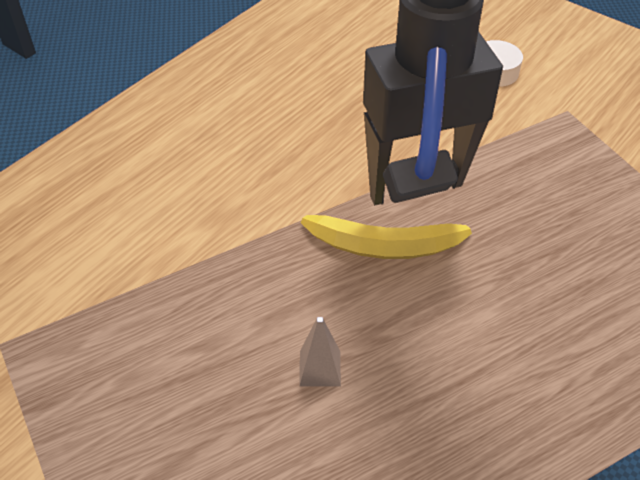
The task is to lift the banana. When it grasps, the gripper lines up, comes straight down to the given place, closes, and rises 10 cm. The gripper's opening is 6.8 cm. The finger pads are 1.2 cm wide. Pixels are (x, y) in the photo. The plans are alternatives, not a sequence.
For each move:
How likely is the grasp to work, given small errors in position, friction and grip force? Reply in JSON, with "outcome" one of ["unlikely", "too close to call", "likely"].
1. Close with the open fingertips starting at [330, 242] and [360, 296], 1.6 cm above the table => {"outcome": "unlikely"}
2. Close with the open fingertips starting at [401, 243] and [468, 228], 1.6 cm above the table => {"outcome": "unlikely"}
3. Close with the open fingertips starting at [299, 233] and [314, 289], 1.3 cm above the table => {"outcome": "unlikely"}
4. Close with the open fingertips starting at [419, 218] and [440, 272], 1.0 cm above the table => {"outcome": "likely"}
